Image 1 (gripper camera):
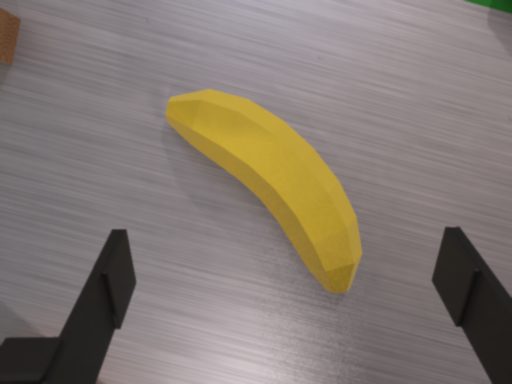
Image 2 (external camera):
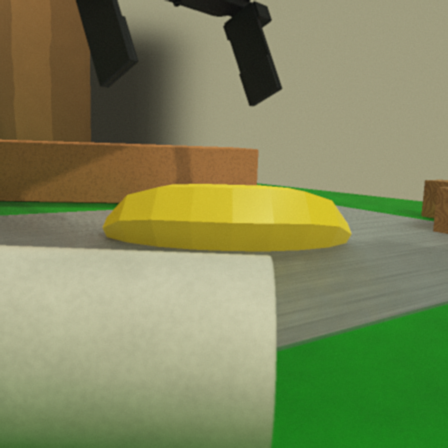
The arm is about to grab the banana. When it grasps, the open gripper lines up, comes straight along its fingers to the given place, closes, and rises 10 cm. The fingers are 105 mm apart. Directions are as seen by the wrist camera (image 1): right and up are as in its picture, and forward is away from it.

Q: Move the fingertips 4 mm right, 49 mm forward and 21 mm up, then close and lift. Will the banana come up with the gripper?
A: No

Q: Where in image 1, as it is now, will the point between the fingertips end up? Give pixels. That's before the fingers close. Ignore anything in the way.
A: (286, 193)

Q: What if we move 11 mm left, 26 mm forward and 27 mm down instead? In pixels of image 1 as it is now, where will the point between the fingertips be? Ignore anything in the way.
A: (253, 312)
